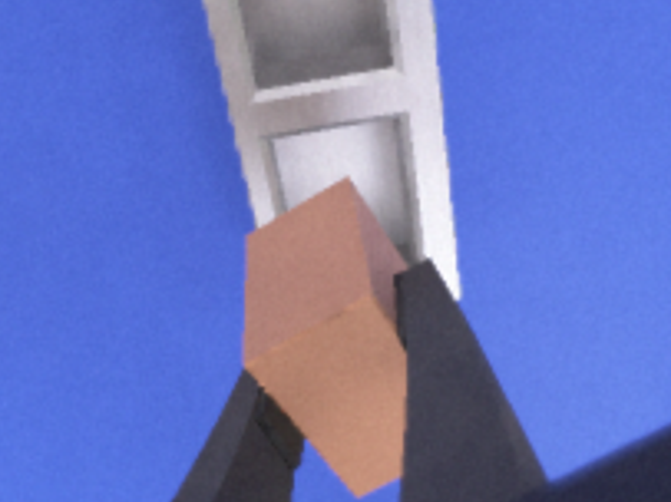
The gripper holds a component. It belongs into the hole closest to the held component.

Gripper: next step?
Turn the component 22° clockwise, as seen from its back end. Shift the component 3.4 mm to the right and 4.1 mm further from the camera. Then guide it straight in.
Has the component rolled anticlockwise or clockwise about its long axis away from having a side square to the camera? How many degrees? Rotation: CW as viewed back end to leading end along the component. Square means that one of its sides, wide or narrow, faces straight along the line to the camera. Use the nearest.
anticlockwise, 23°
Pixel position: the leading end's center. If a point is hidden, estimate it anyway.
(343, 270)
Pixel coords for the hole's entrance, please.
(348, 216)
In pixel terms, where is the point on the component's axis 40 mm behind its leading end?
(360, 381)
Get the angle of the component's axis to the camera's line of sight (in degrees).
29°
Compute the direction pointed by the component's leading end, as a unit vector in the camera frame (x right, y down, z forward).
[-0.10, -0.56, 0.82]
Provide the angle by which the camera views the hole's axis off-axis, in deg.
25°
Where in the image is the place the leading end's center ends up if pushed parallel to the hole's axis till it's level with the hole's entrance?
(332, 204)
